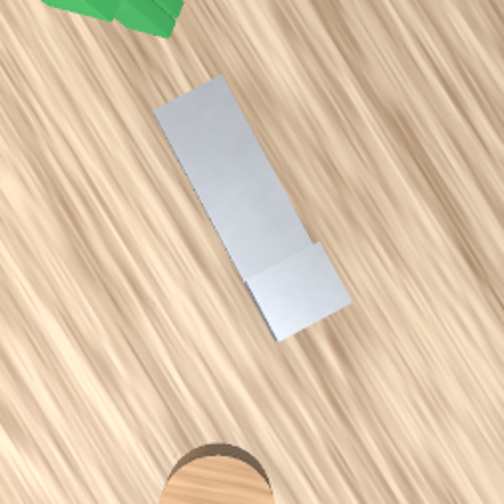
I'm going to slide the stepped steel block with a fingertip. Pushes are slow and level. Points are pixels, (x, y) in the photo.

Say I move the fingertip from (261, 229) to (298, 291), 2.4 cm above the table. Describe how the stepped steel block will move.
It slides along with almost no turn.

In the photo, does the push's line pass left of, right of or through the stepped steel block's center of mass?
Through it

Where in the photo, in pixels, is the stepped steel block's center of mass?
(264, 237)
